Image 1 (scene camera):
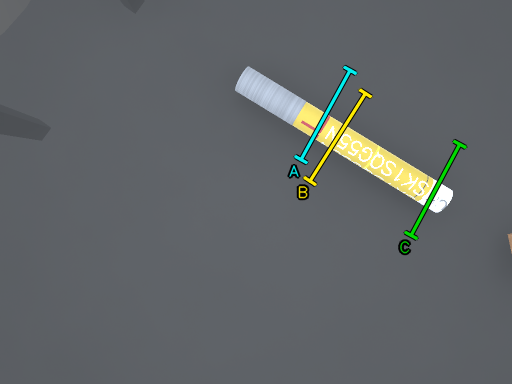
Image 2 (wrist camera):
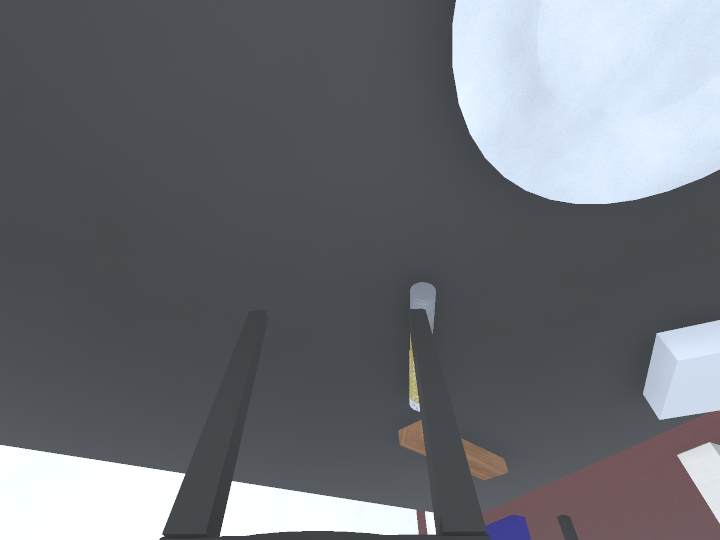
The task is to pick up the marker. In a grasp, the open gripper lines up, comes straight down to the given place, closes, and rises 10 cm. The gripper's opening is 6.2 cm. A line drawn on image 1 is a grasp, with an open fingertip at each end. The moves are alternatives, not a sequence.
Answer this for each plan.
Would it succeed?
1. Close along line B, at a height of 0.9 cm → Yes.
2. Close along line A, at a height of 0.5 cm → Yes.
